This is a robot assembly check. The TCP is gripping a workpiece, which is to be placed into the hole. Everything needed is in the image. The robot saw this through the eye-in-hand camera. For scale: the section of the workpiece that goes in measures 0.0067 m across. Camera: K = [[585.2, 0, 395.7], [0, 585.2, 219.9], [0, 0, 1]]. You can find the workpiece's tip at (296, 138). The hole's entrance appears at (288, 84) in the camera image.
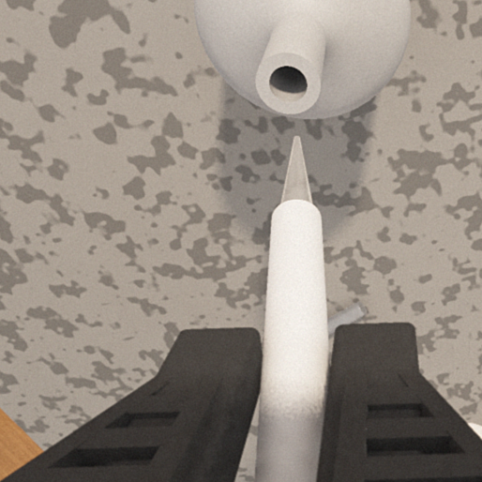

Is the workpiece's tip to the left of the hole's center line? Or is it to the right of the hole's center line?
right

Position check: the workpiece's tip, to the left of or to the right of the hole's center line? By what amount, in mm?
4 mm right

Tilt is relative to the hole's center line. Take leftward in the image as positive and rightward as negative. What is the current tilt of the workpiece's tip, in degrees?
4°

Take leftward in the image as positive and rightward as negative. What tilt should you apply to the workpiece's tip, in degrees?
-4°

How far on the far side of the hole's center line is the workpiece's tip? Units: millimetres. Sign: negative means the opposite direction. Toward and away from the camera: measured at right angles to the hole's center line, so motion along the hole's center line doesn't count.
11

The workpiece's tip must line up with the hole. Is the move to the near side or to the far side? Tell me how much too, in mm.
11 mm to the near side

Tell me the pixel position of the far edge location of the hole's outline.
(284, 101)

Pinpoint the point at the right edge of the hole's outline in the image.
(307, 88)

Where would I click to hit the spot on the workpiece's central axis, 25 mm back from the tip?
(296, 195)

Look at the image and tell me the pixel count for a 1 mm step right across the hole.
4.6

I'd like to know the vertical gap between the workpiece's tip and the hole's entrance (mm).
3

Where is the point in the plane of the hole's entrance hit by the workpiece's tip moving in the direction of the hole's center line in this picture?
(298, 132)
